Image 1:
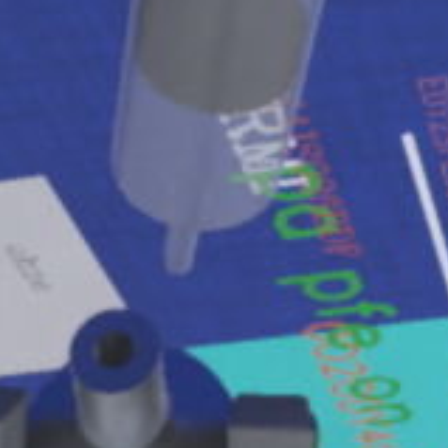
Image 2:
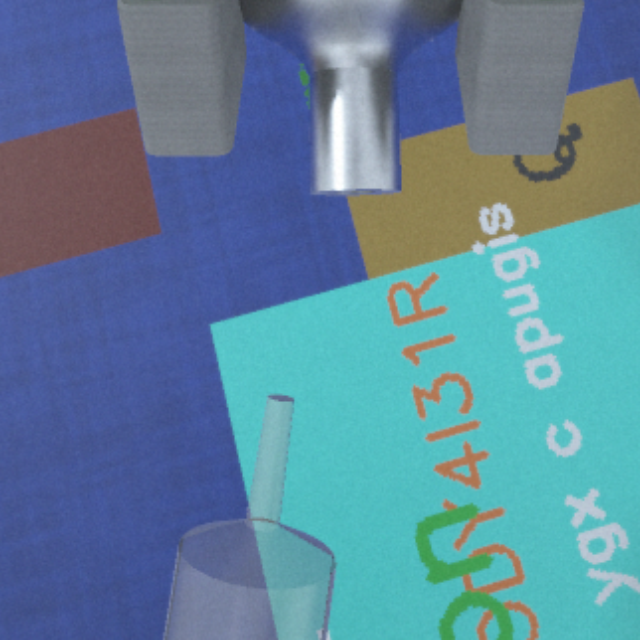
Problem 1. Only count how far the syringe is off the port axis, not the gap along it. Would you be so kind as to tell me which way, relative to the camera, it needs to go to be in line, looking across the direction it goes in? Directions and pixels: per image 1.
Away from the camera
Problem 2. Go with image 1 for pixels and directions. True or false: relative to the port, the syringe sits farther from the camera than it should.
False
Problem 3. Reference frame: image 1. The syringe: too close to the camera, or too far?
Too close
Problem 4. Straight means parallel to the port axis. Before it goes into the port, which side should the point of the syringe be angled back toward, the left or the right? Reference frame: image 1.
It should be angled back toward the right.
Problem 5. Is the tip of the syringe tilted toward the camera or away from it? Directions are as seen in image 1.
toward
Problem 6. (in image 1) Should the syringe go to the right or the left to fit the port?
It should go to the left.
